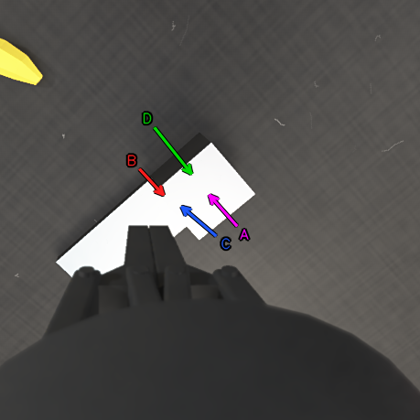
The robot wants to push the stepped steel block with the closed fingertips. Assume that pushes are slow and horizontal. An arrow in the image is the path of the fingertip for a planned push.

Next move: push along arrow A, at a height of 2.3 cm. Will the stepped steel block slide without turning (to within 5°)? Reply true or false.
false
